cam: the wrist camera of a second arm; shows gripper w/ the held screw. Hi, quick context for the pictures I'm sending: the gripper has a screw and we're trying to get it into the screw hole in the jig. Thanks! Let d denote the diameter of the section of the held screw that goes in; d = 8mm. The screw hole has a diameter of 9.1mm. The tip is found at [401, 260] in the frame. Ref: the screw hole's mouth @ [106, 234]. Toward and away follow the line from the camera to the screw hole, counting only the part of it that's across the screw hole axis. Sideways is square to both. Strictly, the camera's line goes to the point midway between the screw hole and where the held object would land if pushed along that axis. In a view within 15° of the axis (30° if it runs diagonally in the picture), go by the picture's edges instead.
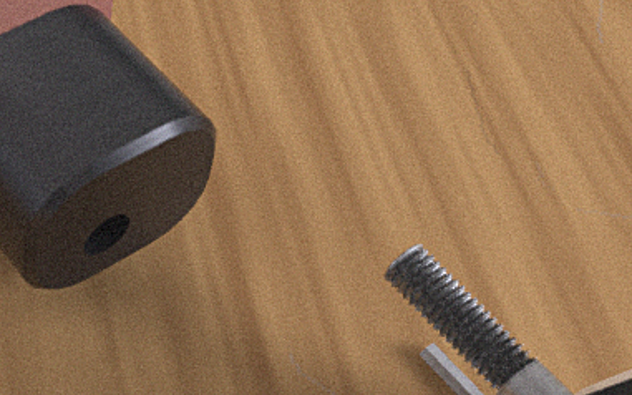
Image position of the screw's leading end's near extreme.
[399, 254]
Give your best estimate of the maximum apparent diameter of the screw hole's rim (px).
56 px
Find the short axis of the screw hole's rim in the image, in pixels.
25 px
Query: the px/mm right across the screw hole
6.2
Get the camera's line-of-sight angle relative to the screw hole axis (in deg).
64 deg
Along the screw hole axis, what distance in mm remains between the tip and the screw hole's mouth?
30.3 mm
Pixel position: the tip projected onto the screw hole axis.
[228, 375]
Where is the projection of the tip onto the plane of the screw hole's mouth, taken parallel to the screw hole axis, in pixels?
[272, 136]
